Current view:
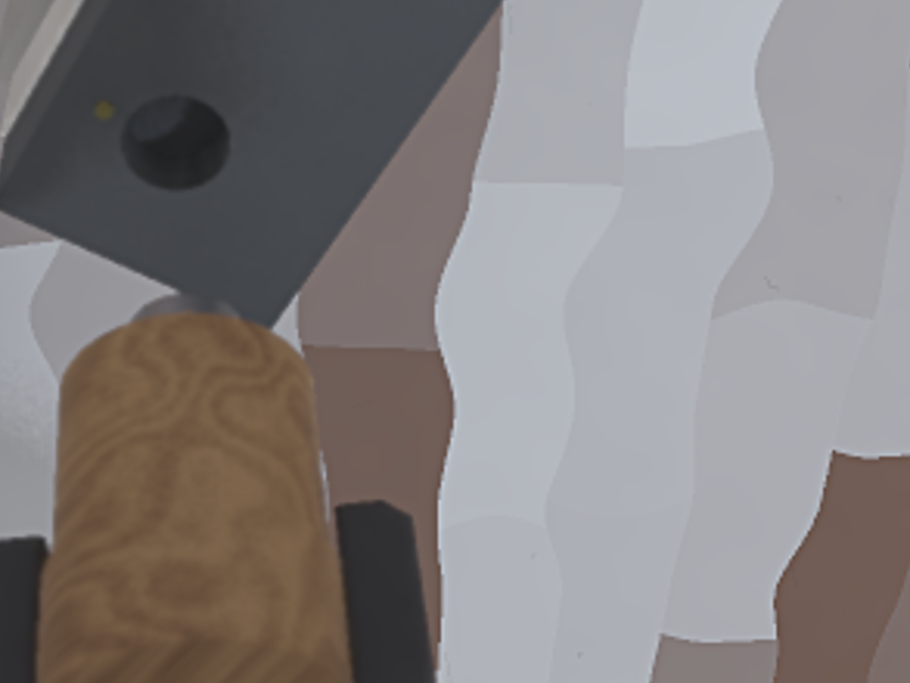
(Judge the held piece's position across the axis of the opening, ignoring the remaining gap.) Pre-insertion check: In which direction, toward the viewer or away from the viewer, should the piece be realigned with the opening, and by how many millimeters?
Toward the viewer, 3.1 mm
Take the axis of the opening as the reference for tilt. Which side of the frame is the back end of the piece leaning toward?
Right
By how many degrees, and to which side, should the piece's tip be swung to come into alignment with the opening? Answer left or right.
2 degrees, right
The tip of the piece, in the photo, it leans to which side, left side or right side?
left
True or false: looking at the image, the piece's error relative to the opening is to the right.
True
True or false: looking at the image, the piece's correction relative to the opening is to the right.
False
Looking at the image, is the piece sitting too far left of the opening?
No
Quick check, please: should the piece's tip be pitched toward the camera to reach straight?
No
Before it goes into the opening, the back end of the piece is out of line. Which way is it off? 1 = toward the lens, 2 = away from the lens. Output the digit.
2
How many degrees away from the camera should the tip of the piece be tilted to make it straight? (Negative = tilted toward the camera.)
13°
